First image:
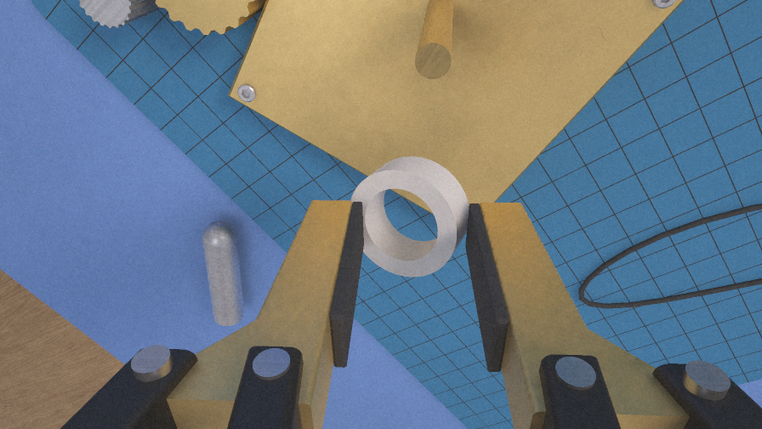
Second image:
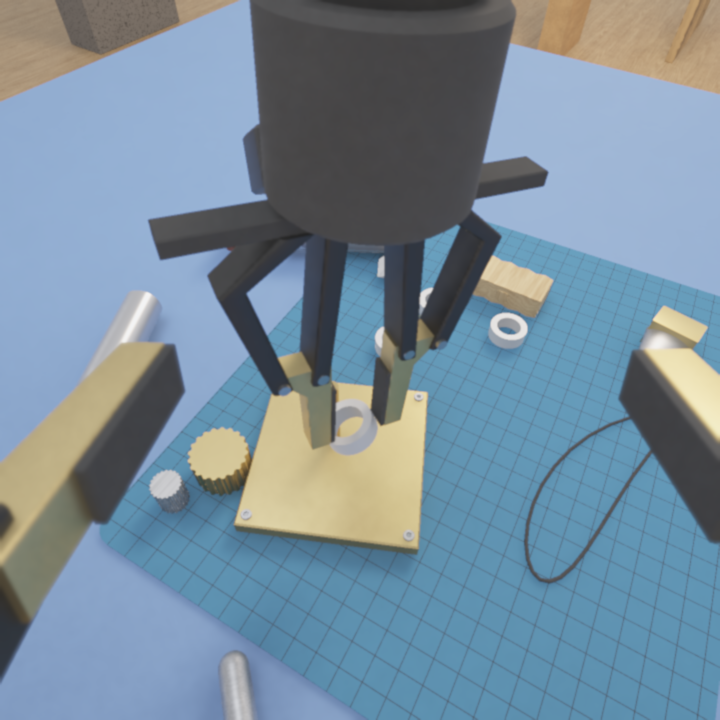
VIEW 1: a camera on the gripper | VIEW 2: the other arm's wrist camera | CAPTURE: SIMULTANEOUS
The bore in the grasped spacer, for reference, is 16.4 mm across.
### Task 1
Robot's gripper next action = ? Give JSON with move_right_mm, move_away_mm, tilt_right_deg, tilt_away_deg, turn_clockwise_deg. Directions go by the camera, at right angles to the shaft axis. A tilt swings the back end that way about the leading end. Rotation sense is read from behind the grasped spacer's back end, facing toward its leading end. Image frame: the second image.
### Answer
{"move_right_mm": -9.6, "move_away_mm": 29.8, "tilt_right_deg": 20, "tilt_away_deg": -2, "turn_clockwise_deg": 0}
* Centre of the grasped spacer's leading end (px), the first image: [416, 208]
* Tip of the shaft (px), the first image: [432, 61]
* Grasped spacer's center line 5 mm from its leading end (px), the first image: [408, 217]
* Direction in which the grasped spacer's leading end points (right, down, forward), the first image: [0.43, -0.39, 0.82]
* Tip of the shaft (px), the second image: [331, 386]
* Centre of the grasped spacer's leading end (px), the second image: [353, 432]
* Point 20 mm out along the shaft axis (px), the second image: [330, 361]
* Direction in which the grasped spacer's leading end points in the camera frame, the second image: [0.33, 0.61, 0.72]
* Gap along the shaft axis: 4.4 mm
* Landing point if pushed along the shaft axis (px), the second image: [353, 437]
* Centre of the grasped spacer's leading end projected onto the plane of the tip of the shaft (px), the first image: [418, 197]
